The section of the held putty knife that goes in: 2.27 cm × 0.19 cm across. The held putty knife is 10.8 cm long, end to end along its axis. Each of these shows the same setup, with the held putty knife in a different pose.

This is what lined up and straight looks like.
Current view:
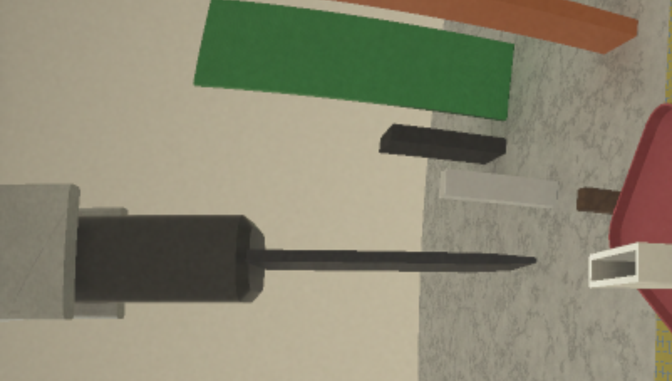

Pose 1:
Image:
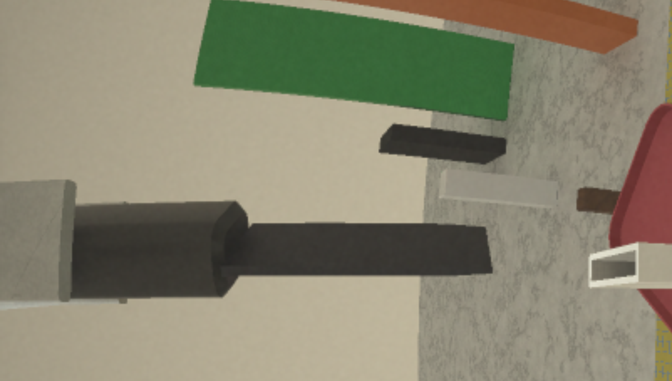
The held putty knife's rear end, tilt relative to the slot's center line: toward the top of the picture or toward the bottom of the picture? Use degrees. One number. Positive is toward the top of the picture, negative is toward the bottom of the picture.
-1
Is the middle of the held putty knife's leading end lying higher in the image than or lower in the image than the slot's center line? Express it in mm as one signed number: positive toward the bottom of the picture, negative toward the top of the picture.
-2.9
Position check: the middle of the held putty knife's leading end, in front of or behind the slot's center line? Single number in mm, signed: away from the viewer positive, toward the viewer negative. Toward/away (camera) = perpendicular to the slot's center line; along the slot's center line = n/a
4.1
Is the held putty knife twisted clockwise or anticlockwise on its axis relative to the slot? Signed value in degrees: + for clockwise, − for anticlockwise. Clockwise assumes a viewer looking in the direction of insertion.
27
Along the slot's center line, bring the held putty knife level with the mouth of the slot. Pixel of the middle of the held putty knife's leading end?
(605, 252)

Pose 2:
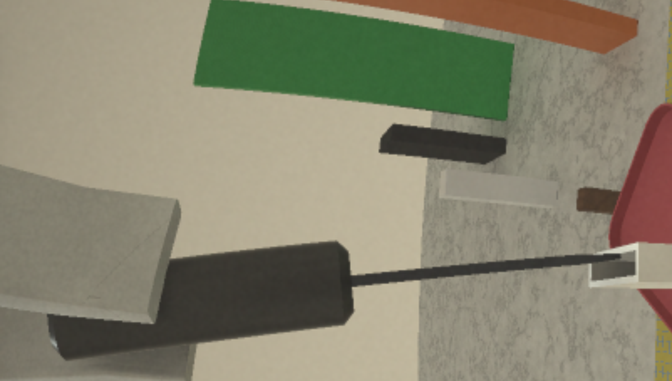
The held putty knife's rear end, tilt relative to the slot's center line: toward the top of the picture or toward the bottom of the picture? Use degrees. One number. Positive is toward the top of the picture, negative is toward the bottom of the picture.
-6
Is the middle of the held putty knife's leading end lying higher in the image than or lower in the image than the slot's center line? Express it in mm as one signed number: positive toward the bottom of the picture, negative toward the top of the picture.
-1.6
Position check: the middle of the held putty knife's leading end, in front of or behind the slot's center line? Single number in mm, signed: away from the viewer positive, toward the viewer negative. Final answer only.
5.5
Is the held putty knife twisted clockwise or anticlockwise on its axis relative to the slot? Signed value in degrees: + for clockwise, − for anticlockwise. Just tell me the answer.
2
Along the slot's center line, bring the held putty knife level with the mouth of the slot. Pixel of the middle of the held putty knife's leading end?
(602, 258)

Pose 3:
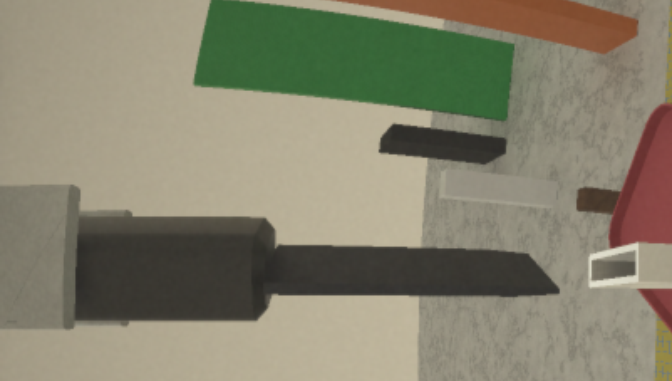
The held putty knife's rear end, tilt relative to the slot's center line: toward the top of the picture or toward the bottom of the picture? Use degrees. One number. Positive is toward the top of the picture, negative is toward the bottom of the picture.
0
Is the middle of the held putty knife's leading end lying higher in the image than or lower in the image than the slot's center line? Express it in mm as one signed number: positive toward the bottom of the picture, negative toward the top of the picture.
1.4
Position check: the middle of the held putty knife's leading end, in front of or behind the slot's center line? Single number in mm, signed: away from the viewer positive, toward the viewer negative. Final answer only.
-2.5
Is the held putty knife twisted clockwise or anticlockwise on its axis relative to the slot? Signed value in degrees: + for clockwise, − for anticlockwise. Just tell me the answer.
21
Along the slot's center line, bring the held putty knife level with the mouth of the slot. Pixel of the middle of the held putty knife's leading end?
(615, 274)

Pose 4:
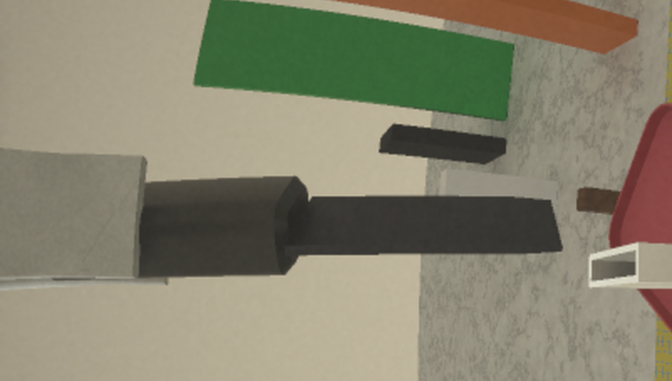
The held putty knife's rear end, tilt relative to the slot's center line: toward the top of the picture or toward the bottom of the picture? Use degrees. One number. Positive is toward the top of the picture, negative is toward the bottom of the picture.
-1
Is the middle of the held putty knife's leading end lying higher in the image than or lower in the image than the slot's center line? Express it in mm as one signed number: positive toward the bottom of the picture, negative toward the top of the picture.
-8.0
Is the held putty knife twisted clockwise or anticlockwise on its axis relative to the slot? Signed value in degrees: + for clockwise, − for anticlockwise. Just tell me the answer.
32
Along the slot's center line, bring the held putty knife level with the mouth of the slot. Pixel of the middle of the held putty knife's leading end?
(612, 226)

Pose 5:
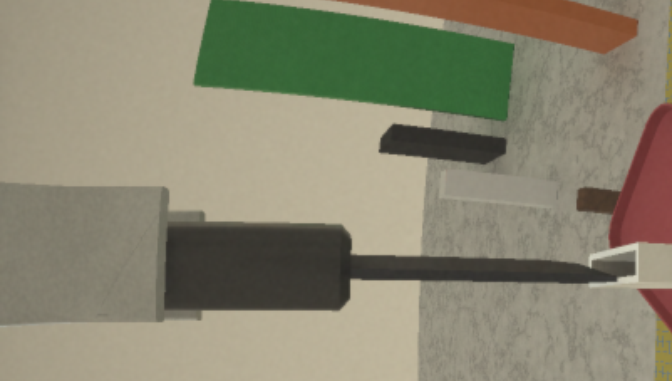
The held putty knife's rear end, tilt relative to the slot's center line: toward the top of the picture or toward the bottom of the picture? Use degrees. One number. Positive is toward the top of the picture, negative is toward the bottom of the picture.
0
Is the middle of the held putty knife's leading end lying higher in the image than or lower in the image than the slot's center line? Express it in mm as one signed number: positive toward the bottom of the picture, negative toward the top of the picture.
1.1
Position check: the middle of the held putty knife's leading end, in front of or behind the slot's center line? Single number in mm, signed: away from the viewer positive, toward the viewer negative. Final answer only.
7.0
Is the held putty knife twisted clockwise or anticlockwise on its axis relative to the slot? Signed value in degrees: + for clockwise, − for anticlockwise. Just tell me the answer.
11
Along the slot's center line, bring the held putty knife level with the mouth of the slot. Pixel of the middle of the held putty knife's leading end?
(599, 272)

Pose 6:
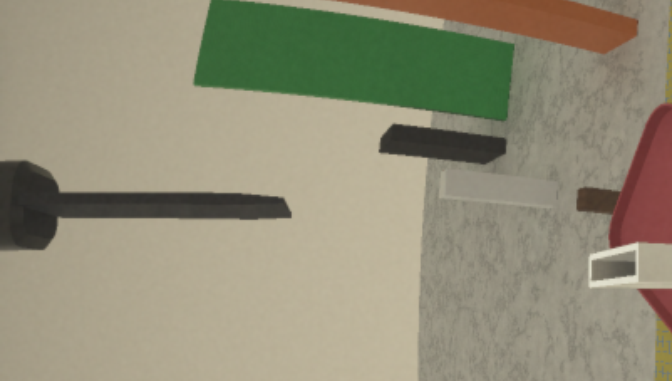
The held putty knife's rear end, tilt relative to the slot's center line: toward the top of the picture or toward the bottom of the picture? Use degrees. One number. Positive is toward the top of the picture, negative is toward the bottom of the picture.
1
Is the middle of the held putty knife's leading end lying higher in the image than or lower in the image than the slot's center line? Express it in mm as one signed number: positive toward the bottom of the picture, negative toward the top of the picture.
-9.3
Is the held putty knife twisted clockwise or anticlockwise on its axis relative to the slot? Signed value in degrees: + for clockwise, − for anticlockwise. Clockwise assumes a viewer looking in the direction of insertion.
2
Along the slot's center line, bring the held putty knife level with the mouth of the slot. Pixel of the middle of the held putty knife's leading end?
(612, 220)

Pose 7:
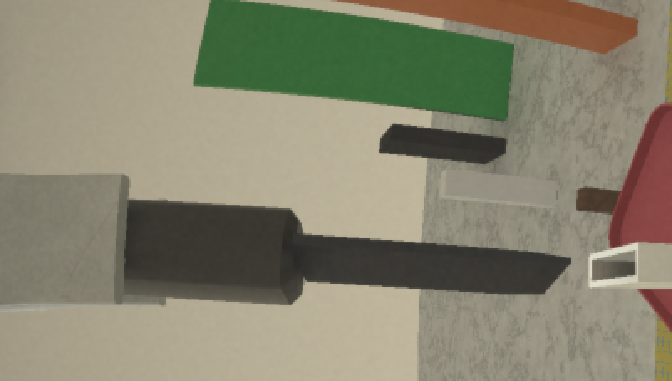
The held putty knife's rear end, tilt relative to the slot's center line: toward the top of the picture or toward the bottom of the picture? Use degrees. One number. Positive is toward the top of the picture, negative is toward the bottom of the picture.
3
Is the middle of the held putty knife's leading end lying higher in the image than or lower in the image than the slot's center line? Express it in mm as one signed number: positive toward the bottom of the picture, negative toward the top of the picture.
2.4
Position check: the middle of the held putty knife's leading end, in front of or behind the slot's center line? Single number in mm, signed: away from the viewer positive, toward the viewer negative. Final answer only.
2.9
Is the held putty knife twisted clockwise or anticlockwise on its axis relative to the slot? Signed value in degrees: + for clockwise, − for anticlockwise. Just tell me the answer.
-13
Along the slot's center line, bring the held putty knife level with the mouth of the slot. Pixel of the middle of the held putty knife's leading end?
(606, 278)
